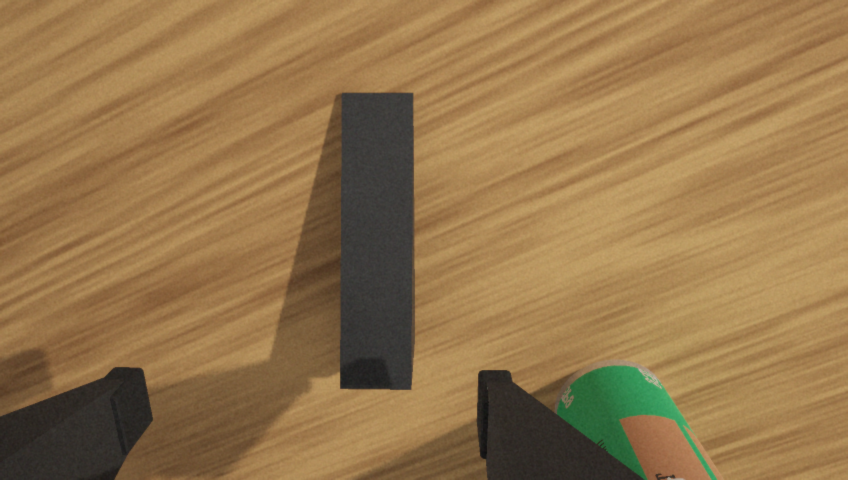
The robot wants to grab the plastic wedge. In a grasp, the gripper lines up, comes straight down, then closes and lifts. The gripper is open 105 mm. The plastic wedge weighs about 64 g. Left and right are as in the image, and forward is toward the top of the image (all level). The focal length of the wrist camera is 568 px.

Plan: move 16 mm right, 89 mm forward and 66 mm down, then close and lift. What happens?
The fingers miss it, and close on air.

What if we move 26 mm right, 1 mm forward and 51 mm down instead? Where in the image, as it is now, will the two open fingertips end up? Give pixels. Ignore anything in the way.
(273, 318) and (534, 320)

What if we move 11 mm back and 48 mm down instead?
(209, 348) and (468, 350)

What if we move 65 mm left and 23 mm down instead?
(3, 354) and (292, 356)
